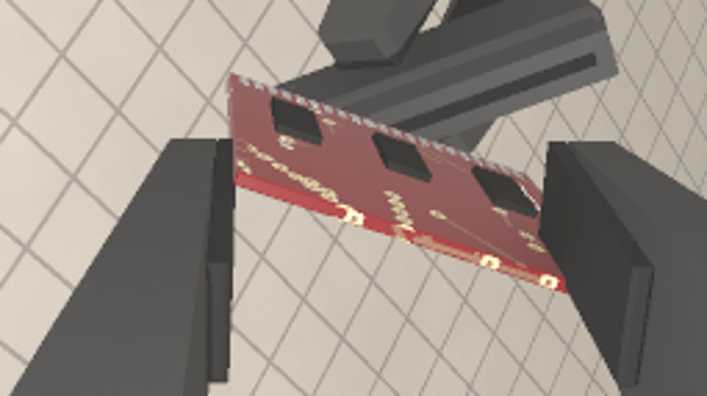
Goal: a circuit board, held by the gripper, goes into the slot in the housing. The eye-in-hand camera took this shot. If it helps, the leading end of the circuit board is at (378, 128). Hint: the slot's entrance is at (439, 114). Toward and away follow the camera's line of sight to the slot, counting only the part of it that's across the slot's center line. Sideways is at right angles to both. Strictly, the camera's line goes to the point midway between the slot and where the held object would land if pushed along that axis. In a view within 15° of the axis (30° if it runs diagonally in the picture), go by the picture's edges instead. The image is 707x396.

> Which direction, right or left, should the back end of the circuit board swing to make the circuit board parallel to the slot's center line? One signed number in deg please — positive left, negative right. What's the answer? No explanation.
3
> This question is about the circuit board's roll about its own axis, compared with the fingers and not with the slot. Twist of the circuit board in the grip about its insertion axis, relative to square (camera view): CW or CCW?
CW
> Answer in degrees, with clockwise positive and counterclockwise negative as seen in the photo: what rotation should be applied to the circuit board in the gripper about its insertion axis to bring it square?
-19°
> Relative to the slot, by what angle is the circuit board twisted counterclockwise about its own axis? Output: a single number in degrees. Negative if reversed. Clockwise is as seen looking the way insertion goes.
-41
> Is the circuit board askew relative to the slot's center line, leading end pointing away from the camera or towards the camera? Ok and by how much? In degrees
3° away
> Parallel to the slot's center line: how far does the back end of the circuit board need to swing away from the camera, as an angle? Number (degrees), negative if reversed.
3
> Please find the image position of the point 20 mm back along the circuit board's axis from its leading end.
(401, 175)
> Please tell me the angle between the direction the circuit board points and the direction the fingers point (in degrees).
4
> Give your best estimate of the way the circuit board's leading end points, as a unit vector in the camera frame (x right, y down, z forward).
[-0.04, -0.31, 0.95]
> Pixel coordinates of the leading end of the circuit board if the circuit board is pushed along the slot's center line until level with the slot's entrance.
(378, 127)
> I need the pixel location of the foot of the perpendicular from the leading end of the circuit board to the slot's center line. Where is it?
(439, 115)
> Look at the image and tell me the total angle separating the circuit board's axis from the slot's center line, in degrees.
4
